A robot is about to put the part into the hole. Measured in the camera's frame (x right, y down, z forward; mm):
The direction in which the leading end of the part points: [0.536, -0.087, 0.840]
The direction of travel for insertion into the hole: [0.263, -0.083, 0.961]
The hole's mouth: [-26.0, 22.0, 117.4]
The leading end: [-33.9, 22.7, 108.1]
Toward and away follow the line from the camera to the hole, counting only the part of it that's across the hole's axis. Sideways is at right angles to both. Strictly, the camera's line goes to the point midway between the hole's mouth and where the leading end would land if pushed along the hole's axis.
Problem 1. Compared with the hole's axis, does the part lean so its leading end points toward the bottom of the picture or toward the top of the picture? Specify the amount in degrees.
Down, 7.5°
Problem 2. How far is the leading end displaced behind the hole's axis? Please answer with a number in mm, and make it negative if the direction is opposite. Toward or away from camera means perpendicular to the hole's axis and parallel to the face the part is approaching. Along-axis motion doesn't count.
+4.5
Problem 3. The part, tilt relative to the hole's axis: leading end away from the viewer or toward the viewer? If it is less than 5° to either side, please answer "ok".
Toward
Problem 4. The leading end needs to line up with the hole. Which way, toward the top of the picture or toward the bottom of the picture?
Down
